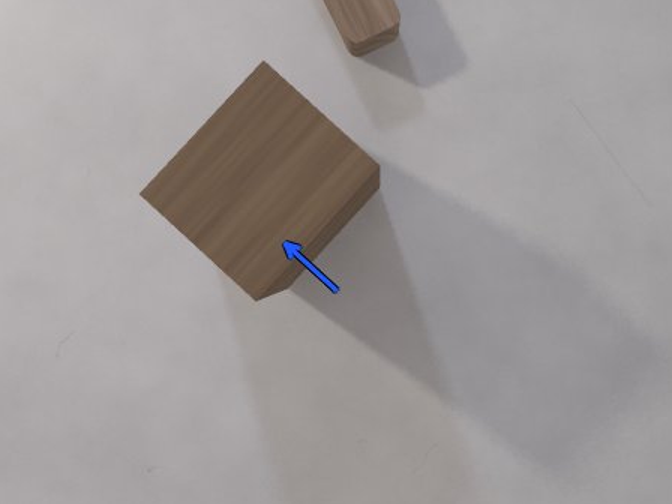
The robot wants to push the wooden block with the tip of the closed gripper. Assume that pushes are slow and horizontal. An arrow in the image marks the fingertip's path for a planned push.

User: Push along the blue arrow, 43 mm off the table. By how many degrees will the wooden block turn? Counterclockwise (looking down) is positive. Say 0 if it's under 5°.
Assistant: -6
